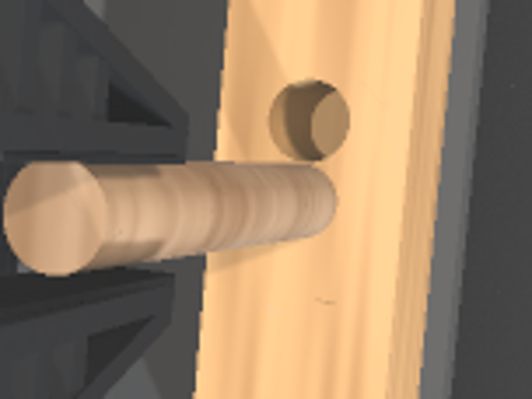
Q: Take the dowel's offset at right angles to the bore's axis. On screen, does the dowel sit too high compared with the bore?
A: No
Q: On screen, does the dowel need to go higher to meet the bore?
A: Yes
